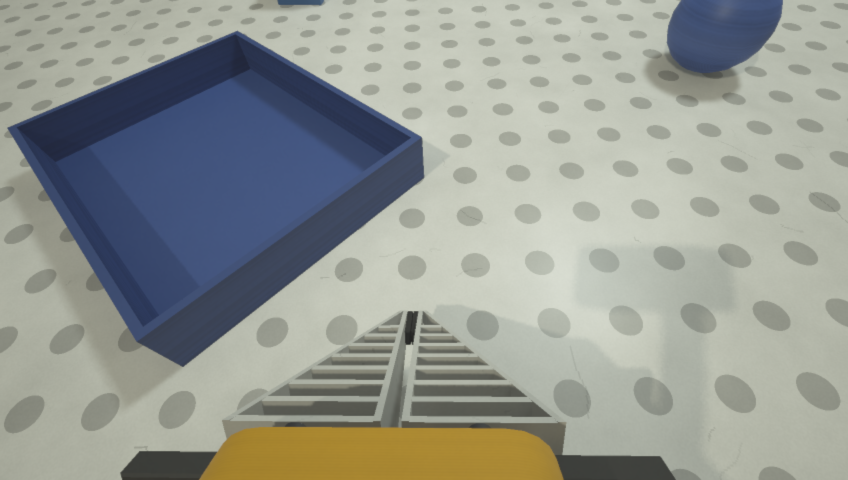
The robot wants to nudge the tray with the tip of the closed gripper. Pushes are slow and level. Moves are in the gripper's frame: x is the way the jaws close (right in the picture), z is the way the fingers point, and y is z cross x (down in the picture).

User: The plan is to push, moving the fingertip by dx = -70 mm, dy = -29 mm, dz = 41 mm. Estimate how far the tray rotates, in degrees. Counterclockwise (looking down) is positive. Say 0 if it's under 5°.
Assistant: 0
